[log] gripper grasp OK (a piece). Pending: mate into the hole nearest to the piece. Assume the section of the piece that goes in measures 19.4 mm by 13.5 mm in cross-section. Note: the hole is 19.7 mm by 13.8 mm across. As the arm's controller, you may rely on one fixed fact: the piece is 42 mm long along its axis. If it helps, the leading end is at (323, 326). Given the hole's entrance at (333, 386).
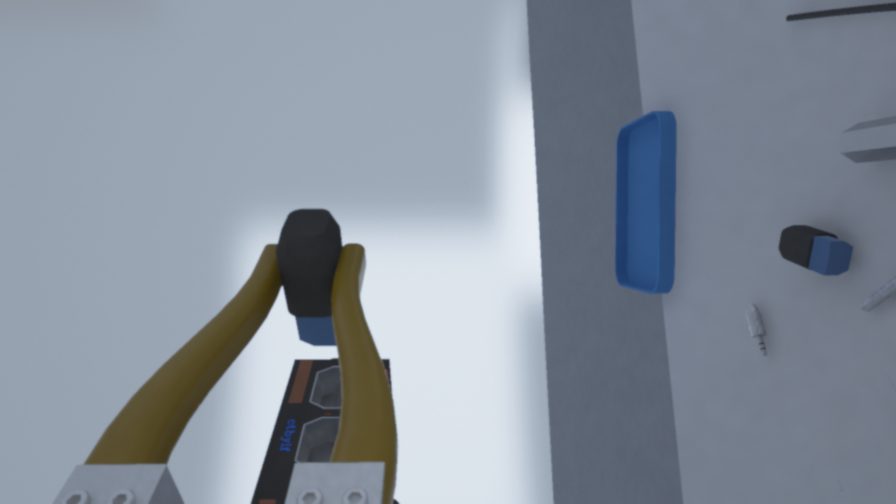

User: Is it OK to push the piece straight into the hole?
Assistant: Yes. It's lined up and straight, so slide it straight in.
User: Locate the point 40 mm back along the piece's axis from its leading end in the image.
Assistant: (307, 226)
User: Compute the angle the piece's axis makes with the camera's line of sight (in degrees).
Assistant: 49 degrees
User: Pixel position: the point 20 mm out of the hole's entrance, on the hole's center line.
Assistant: (326, 347)
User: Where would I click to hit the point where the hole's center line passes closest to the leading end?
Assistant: (323, 326)
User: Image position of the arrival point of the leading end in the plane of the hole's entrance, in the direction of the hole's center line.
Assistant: (333, 386)
